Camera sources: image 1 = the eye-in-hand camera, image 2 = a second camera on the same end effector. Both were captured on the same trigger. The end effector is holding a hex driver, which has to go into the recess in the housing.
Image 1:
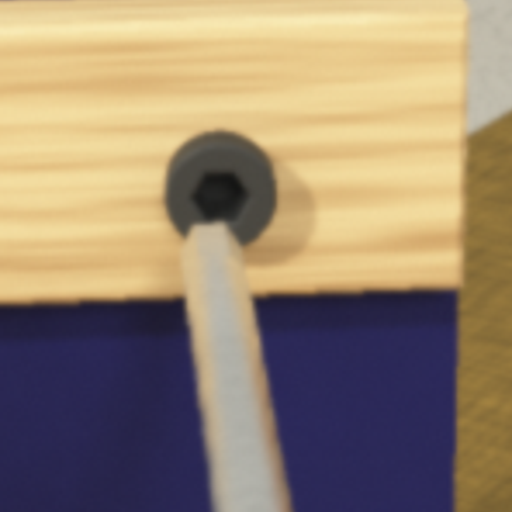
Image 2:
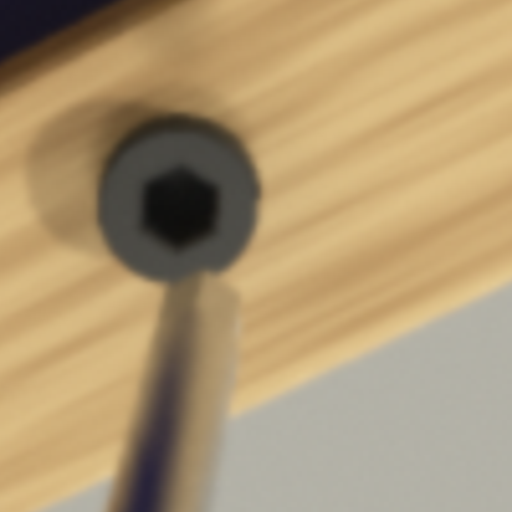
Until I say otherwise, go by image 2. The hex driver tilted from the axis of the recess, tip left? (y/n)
no
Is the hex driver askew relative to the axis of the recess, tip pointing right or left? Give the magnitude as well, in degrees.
right, 2.4°
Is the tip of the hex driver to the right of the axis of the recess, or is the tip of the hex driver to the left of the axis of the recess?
right
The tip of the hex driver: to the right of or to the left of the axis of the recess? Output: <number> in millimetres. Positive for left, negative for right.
-2.6
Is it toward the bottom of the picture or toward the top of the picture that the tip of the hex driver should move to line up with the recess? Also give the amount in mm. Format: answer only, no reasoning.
up, 1.9 mm
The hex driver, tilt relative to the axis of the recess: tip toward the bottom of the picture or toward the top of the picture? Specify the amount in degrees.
up, 1.2°
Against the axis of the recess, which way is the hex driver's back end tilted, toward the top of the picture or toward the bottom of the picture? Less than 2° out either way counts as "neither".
neither
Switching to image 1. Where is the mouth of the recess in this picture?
(220, 199)
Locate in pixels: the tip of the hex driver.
(210, 248)
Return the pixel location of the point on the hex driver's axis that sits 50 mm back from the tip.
(244, 462)
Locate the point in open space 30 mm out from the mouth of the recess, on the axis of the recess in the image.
(225, 300)
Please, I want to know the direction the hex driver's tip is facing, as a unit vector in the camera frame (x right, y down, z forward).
[-0.11, -0.53, 0.84]
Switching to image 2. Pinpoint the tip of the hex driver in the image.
(202, 310)
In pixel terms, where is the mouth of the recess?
(177, 208)
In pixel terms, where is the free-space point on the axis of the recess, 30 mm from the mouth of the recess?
(165, 311)
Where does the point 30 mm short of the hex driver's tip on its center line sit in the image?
(173, 447)
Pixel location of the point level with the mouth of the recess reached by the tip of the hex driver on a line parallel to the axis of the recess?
(209, 232)
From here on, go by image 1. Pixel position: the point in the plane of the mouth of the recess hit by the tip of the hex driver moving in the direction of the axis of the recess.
(208, 175)
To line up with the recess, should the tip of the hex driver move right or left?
right
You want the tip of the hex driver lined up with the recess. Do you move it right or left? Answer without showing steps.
right
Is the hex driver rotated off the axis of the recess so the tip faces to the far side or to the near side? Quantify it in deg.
near side, 0.1°
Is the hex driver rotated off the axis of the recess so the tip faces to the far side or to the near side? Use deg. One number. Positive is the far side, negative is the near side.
-0.1
